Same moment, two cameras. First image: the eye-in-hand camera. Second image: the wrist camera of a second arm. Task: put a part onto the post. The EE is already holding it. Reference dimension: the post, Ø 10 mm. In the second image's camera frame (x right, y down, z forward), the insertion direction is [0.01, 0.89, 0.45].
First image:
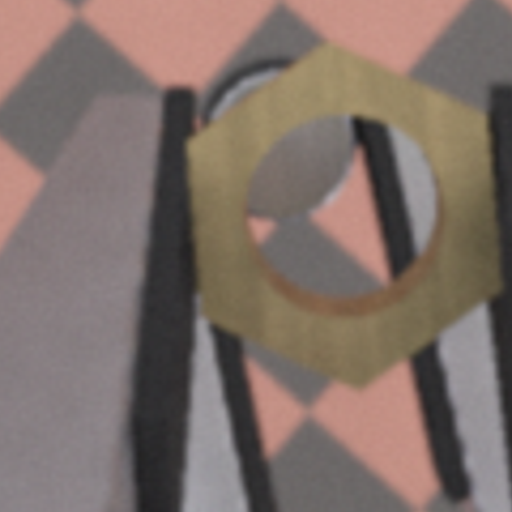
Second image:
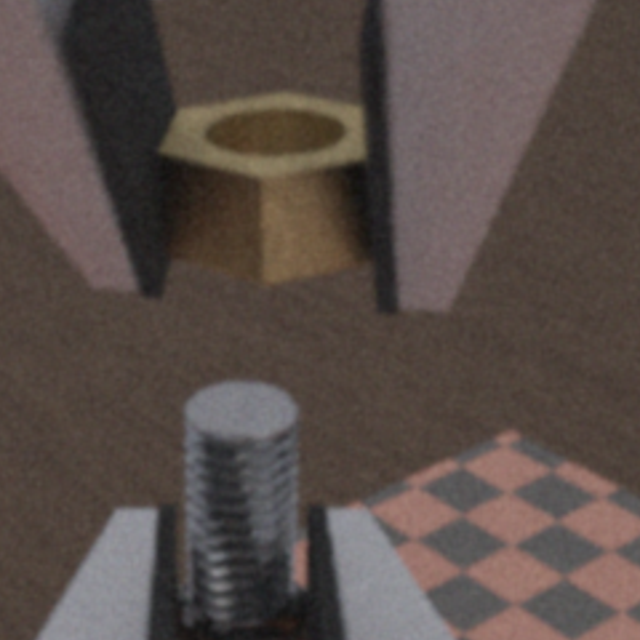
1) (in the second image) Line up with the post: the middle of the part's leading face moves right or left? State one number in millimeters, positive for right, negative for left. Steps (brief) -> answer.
Leading end at (277, 235), post at (241, 407)
Gap along the axis ≈ 17.2 mm
Pushed straight on, it lands at (274, 426)
Its miss has a component of 33.0 px right
Scale that way ≈ 11.83 px/mm
Offset = 33.0 / 11.83 = 2.8 mm
Answer: -2.8
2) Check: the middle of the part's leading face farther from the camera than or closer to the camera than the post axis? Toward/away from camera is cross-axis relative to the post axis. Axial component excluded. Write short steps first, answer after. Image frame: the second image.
Leading end at (277, 235), post at (241, 407)
Gap along the axis ≈ 17.2 mm
Pushed straight on, it lands at (274, 426)
Its miss has a component of 18.8 px closer to the camera
Scale that way ≈ 5.96 px/mm
Offset = 18.8 / 5.96 = 3.2 mm
Answer: Closer
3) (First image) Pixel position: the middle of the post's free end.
(280, 147)
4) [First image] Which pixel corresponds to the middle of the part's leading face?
(342, 201)
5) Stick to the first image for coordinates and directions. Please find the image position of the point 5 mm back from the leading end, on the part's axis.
(343, 209)
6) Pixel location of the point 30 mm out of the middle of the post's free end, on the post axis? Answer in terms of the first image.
(286, 166)
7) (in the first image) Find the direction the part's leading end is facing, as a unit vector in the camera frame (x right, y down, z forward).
[-0.02, 0.09, 1.00]
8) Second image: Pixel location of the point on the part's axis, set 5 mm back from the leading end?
(276, 175)
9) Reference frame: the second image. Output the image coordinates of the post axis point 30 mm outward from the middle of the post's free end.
(241, 62)
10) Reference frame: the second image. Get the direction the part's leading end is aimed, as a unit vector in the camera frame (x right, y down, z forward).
[0.03, 0.88, 0.47]
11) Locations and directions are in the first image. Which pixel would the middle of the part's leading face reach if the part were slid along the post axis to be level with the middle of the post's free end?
(332, 186)
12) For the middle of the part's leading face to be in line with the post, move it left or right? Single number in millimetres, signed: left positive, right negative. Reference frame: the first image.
3.3
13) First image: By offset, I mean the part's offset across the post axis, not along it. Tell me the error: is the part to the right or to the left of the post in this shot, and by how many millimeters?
To the right, 3.3 millimeters
